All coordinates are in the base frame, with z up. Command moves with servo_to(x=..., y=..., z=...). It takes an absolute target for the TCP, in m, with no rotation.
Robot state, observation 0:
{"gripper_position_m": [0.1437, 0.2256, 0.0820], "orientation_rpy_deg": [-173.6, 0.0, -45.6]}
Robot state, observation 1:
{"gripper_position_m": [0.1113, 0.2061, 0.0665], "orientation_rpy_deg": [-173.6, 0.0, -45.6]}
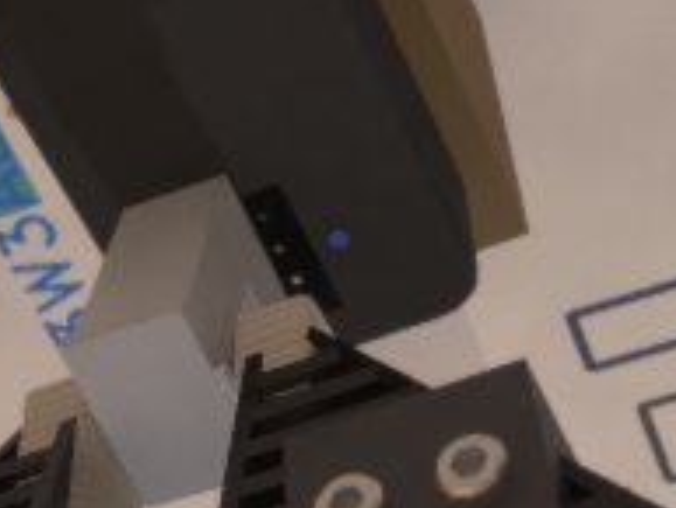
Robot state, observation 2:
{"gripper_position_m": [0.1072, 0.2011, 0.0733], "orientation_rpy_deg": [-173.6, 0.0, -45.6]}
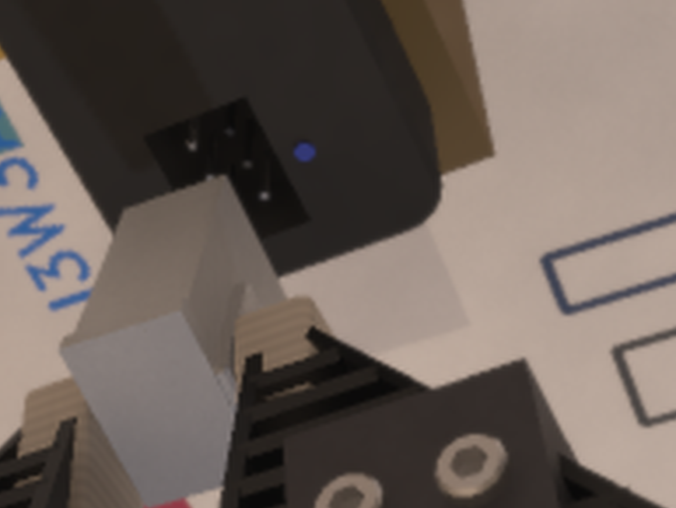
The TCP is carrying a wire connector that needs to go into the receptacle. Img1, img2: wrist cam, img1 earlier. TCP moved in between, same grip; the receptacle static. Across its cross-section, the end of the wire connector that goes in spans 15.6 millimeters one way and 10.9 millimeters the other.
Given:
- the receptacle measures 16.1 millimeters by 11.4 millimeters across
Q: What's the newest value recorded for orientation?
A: [-173.6, 0.0, -45.6]
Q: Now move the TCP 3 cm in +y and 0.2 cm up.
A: servo_to(x=0.1072, y=0.2311, z=0.0753)
